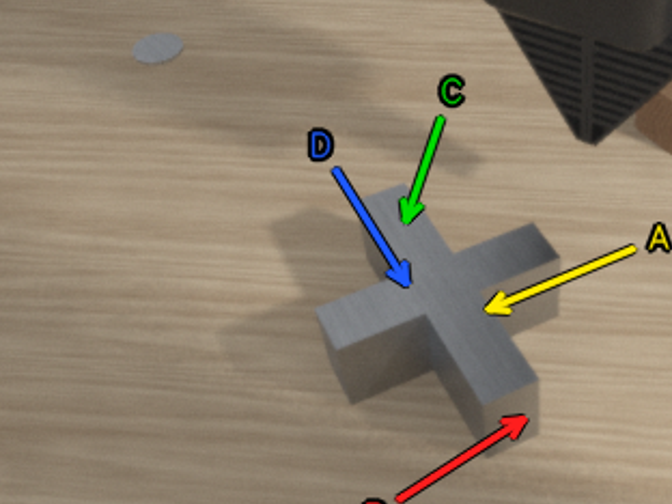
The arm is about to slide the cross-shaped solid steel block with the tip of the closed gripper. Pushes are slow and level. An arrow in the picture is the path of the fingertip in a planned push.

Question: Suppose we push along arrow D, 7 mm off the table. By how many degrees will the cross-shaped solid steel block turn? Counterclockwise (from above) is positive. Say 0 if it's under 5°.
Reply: 0
